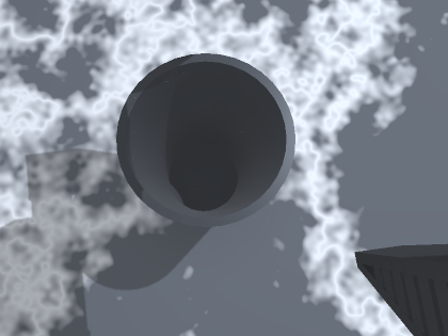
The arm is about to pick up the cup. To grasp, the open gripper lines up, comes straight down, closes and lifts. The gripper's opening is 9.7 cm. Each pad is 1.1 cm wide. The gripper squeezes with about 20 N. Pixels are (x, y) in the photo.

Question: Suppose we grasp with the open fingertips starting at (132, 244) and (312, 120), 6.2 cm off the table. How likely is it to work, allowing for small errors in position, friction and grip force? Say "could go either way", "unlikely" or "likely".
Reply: likely
